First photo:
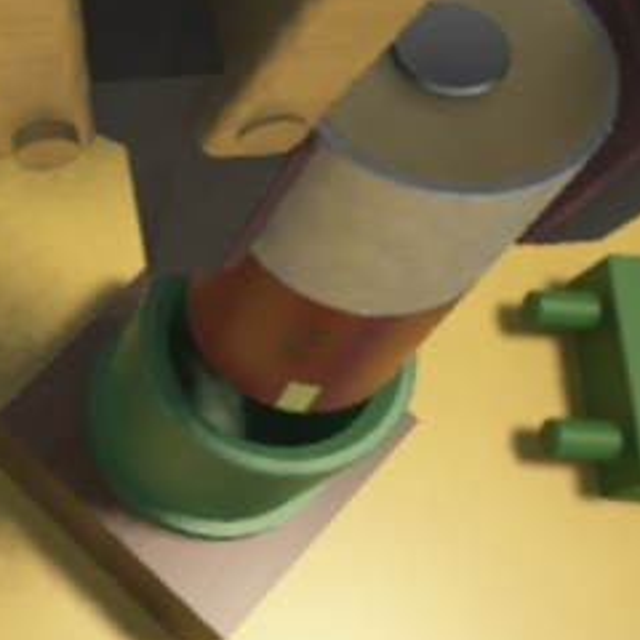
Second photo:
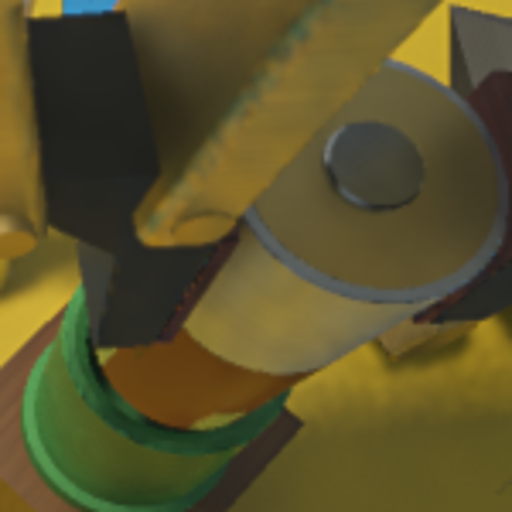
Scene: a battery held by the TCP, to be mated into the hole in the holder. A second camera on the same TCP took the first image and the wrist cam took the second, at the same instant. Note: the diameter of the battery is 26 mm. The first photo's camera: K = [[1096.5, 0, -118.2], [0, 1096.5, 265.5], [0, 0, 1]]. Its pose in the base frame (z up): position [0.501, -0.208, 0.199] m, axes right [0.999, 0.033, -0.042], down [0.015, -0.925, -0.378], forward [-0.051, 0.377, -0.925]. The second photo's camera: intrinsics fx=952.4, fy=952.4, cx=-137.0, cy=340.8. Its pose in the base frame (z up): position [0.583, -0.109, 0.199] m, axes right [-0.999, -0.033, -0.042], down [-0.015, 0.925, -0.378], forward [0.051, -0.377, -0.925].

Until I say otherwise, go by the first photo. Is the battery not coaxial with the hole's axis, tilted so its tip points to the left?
No
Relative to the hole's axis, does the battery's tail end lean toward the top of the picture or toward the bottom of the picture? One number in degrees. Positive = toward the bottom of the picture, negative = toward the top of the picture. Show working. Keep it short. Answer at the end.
Tip at (296, 309)
50 mm back along its center line: (445, 55)
If it were straight, that would be at (492, 92)
The difference has a component of 40.6 px toward the top of the picture
At about 11.14 px/mm, that's 40.6 / 11.14 = 3.6 mm
Its tail end leans asin(3.6 / 50) = 4° that way, so its tip points toward the bottom of the picture
Answer: -4
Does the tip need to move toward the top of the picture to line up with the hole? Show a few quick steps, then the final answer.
Tip at (296, 309), hole at (277, 340)
Gap along the axis ≈ 5.8 mm
Pushed straight in, it lands at (281, 325)
Its miss has a component of 14.5 px toward the top of the picture
Scale that way ≈ 7.65 px/mm
Offset = 14.5 / 7.65 = 1.9 mm
Answer: No
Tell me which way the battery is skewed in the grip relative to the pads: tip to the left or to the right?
Right
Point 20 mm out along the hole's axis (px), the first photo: (331, 281)
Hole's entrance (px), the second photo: (178, 343)
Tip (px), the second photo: (185, 340)
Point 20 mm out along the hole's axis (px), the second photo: (220, 284)
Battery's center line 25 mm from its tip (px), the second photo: (257, 273)
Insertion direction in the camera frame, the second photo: [0.04, 0.38, 0.92]
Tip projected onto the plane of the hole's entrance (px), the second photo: (175, 355)
